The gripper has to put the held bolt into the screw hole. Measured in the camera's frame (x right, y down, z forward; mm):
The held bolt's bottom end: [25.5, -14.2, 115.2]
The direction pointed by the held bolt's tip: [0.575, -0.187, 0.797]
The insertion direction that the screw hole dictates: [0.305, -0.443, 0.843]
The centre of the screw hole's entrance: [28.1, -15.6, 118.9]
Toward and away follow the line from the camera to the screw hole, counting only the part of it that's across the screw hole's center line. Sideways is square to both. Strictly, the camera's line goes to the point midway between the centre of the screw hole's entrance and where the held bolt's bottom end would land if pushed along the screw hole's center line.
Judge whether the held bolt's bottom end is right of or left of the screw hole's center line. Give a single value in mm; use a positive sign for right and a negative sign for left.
-1.3
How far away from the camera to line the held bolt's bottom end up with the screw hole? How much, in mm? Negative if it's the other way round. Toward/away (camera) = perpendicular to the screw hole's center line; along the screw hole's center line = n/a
0.2
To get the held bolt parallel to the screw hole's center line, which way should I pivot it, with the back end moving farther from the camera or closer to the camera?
farther
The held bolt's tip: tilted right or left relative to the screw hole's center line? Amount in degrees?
20° right
